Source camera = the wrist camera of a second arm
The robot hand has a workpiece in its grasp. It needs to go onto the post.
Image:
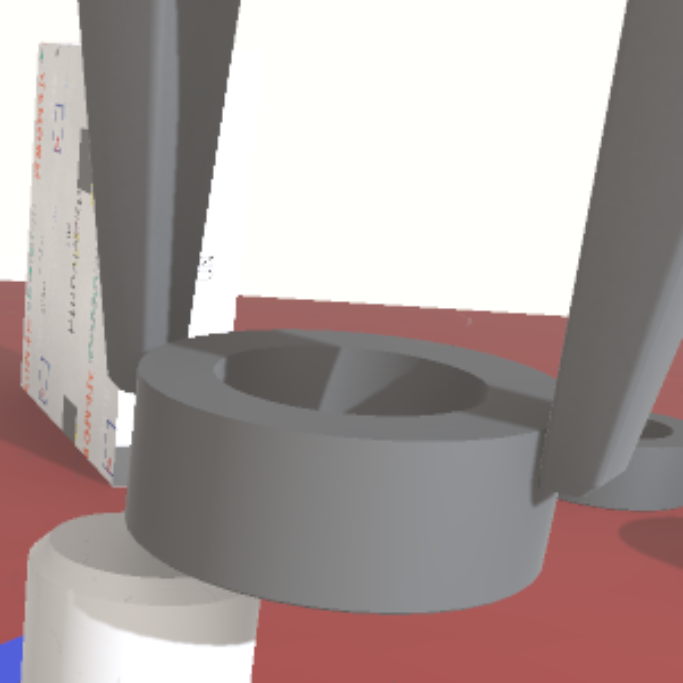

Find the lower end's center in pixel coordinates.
[325, 533]

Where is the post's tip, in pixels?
[145, 543]

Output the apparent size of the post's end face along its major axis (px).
195

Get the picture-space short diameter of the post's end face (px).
64

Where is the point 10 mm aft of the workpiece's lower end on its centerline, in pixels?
[341, 428]

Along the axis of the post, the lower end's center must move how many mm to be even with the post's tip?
4 mm

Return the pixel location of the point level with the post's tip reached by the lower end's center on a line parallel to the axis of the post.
[320, 570]

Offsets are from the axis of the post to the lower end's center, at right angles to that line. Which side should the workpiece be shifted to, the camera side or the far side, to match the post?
The far side, 3 mm.

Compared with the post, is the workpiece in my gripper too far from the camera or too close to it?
It's too close to the camera.

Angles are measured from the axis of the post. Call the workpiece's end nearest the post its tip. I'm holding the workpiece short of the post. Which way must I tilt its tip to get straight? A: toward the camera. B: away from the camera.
A
